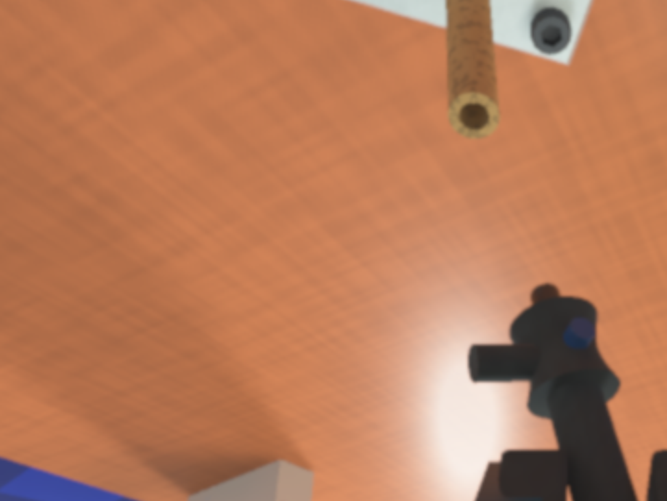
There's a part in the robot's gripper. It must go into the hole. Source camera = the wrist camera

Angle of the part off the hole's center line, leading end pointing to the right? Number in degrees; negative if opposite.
-8
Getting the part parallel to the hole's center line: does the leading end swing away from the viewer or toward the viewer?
away
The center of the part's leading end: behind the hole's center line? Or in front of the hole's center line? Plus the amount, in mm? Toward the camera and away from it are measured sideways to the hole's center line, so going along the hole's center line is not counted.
5 mm behind
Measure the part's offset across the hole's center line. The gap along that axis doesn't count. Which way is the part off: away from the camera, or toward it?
away
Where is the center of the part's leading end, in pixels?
[544, 292]
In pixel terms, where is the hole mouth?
[474, 116]
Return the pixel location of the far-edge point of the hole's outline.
[475, 130]
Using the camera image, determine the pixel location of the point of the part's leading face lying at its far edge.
[544, 301]
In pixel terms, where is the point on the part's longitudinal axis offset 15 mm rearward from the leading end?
[575, 399]
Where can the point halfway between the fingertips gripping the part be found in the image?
[607, 475]
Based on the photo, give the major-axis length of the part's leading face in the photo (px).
30
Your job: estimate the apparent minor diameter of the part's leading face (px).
19
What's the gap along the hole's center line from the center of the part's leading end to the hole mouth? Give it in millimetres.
25 mm
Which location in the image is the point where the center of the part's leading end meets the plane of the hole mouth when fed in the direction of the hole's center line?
[528, 149]
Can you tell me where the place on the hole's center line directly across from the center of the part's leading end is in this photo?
[481, 264]
